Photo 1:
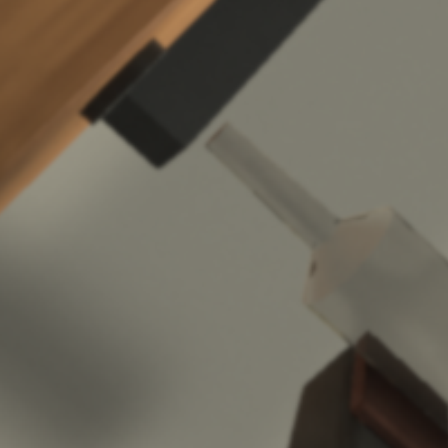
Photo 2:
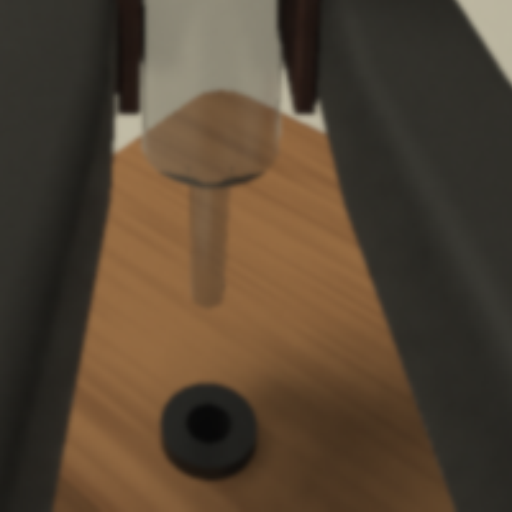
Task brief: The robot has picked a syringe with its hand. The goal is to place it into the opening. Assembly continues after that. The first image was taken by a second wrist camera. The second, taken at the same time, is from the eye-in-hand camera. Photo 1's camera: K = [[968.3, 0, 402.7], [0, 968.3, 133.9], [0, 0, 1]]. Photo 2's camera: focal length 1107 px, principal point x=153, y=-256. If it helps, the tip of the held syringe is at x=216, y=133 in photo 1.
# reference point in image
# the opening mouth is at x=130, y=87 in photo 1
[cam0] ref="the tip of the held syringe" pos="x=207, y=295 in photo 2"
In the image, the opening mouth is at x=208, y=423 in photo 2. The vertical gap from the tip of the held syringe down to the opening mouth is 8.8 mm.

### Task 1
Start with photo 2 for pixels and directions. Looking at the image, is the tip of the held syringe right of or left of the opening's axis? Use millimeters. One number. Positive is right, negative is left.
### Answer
-0.3
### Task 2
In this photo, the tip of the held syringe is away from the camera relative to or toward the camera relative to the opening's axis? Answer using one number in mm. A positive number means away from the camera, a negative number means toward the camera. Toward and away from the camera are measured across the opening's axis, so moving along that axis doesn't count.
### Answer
6.9
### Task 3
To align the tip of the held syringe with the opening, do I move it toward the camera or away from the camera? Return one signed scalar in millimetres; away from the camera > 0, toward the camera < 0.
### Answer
-6.9
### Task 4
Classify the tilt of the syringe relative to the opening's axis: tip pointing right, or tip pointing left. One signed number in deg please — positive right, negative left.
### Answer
0.0
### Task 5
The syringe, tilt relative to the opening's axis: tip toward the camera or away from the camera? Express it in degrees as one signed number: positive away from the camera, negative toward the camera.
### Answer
0.0
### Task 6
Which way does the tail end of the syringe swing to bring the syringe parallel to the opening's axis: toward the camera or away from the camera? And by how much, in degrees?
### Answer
0.0°
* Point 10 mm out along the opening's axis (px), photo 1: x=213, y=163
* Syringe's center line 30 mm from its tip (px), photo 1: x=429, y=329
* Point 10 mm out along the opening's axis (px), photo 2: x=210, y=340
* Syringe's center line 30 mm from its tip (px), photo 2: x=212, y=32
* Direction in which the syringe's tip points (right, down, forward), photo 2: [0.00, 0.96, 0.28]
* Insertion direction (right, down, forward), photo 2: [0.00, 0.96, 0.28]
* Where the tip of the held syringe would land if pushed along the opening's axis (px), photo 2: x=206, y=365
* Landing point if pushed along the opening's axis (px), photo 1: x=149, y=71
